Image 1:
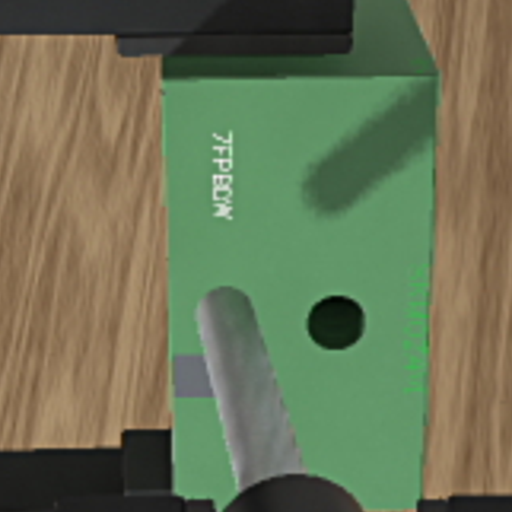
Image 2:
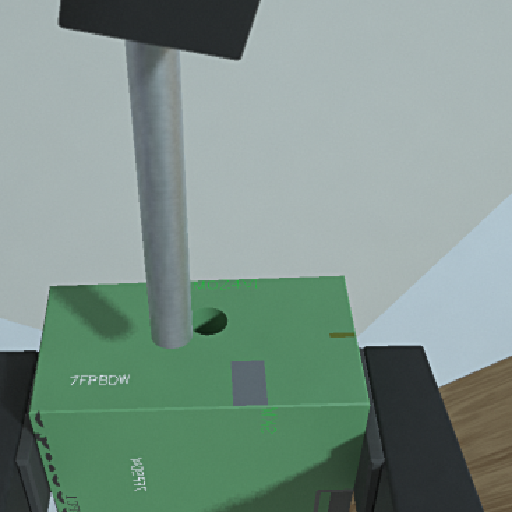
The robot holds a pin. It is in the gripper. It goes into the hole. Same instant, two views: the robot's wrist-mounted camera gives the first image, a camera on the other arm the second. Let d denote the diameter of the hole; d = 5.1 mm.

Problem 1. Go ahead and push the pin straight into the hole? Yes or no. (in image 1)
No. Swing the pin's rear end 5° left, pivoting on its leading end. Move the pin 9 mm right and 5 mm farther from the camera. Then slide it straight in.
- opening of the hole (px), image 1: [336, 323]
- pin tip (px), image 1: [224, 313]
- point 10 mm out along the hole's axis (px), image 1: [345, 370]
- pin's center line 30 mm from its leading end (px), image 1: [272, 481]
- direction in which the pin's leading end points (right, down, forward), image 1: [-0.11, -0.47, 0.88]
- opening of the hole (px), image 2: [208, 321]
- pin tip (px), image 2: [171, 335]
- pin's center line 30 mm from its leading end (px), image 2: [154, 83]
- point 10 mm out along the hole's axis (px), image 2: [206, 262]
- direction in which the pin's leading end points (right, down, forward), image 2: [0.06, 0.74, 0.67]
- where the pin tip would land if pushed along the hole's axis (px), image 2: [175, 378]
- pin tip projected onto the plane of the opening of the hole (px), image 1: [222, 279]
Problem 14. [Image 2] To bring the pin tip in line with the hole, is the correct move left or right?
right
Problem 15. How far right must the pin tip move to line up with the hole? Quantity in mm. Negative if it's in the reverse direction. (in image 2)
+4
